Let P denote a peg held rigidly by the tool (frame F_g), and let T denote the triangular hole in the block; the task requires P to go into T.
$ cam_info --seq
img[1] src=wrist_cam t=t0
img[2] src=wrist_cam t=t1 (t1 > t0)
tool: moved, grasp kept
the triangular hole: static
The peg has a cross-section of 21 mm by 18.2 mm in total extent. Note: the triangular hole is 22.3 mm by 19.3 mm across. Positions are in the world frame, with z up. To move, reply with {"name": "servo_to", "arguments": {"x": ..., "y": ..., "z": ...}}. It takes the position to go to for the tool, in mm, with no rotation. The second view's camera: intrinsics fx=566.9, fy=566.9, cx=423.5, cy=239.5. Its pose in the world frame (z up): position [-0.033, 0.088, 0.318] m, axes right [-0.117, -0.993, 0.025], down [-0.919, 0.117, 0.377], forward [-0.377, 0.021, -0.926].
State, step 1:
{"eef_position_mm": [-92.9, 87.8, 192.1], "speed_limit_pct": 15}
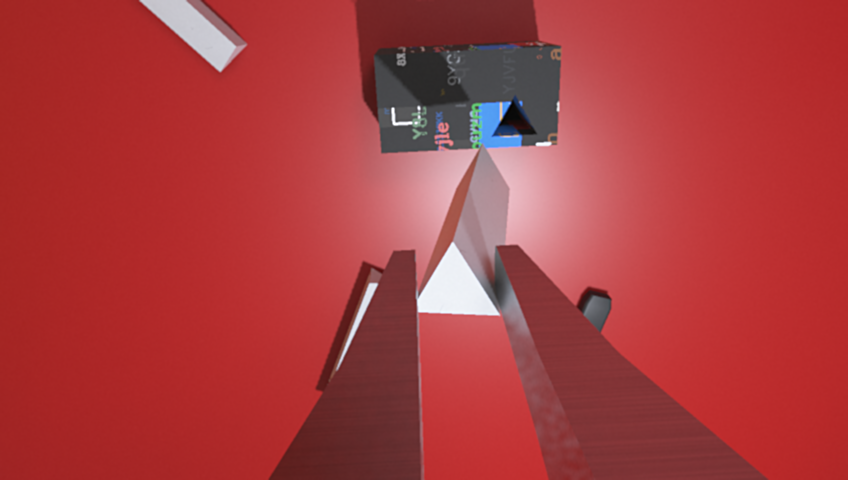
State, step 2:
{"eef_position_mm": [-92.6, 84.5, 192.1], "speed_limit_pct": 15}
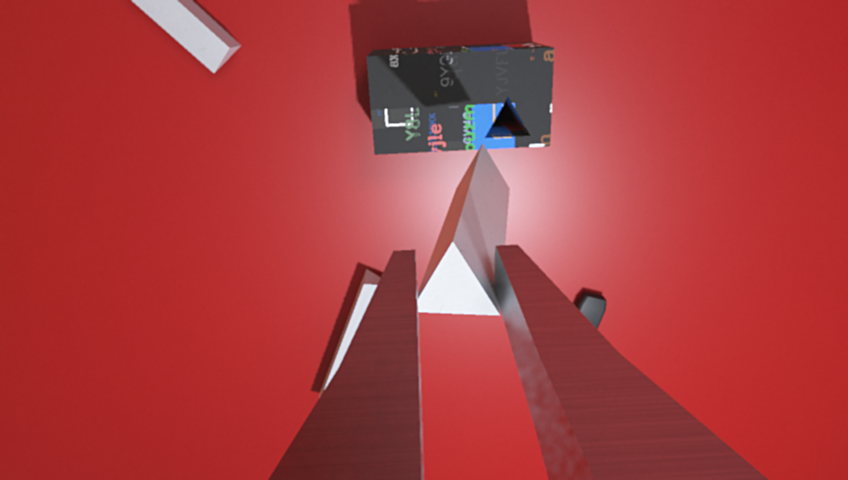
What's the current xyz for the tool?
[-92.6, 84.5, 192.1]

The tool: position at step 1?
[-92.9, 87.8, 192.1]

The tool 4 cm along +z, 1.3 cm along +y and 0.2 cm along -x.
{"name": "servo_to", "arguments": {"x": -94.6, "y": 97.5, "z": 232.1}}
